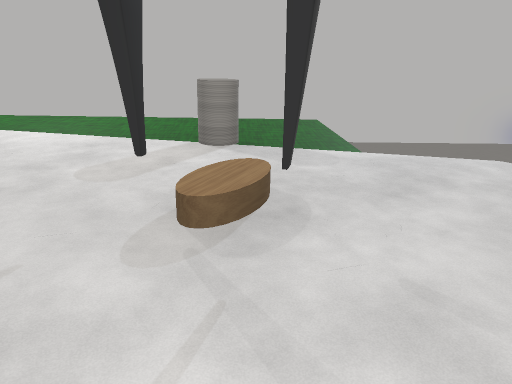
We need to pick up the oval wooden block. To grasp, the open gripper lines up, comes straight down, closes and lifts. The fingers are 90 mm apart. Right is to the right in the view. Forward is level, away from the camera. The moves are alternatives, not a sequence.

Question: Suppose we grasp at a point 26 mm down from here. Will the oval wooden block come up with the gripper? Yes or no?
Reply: Yes

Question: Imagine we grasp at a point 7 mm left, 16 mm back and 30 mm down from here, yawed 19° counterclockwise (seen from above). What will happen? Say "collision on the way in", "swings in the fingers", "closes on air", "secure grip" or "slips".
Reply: slips

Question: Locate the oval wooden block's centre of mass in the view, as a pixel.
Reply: (227, 188)

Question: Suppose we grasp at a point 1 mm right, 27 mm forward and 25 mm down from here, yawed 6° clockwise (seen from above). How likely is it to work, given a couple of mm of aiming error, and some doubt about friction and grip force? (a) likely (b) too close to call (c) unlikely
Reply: a

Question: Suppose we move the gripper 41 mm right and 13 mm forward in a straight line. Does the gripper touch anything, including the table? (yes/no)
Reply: no

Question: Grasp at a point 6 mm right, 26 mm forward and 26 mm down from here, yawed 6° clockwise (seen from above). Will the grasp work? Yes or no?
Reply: Yes
